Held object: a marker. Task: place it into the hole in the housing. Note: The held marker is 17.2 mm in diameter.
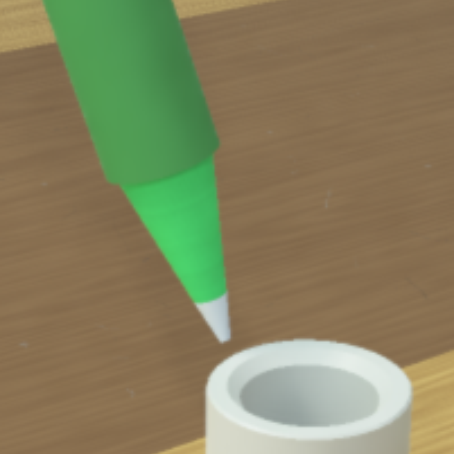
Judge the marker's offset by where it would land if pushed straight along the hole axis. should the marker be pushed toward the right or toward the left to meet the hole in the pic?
toward the right
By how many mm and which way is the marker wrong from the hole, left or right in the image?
12.7 mm left
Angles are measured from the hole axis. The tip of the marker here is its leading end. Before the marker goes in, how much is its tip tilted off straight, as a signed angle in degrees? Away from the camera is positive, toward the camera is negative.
-5°
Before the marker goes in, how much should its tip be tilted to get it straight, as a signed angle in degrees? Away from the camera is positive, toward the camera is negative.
+5°
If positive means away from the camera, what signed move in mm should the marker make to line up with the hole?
-9.9 mm
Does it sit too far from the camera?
Yes.
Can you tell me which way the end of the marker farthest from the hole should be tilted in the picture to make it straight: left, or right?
Right
